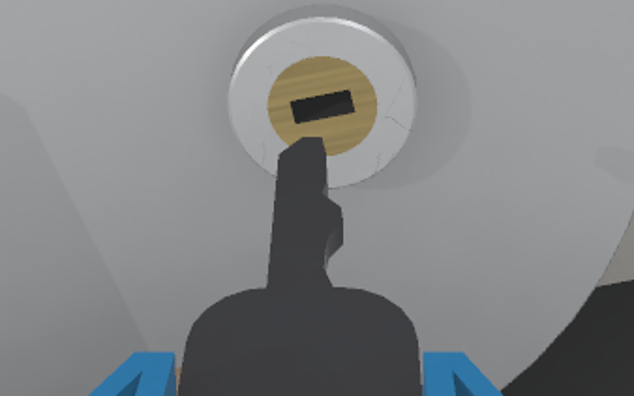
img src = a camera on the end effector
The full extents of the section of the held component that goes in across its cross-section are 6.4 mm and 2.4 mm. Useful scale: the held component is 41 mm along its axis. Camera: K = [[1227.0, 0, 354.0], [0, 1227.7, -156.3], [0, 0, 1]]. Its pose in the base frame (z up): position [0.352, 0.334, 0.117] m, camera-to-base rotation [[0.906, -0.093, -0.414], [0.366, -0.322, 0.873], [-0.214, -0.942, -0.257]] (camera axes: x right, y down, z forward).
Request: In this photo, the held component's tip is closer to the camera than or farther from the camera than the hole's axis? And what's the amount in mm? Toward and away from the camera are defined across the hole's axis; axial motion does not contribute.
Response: closer, 3.1 mm
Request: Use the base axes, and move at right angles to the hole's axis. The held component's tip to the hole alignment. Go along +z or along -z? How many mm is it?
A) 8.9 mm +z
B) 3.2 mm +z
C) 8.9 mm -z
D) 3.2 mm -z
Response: D
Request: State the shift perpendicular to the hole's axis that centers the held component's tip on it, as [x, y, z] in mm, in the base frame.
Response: [-0.1, 0.0, -3.2]
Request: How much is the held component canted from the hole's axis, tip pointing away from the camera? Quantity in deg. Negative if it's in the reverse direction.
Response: -5
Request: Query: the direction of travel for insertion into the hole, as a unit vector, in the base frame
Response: [-0.37, 0.93, 0.00]
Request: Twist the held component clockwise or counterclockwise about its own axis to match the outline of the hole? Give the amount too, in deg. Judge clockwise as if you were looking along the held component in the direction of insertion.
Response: counterclockwise, 12°
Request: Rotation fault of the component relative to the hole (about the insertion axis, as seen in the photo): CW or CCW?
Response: CW
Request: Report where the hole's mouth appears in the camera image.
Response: [322, 106]
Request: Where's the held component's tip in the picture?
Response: [312, 147]
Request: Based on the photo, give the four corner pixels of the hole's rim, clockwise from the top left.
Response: [289, 101], [349, 88], [355, 112], [295, 124]
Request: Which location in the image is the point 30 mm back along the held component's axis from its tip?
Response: [301, 370]
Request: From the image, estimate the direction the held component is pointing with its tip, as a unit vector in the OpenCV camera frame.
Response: [-0.01, -0.34, 0.94]
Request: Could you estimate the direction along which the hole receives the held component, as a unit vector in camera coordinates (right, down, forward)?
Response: [0.00, -0.26, 0.96]
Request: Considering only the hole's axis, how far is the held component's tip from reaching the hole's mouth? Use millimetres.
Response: 14.7 mm
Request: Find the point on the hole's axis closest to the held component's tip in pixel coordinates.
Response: [318, 175]
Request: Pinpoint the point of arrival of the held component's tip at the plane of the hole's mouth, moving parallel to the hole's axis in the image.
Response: [316, 81]
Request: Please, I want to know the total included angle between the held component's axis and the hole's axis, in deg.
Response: 5°
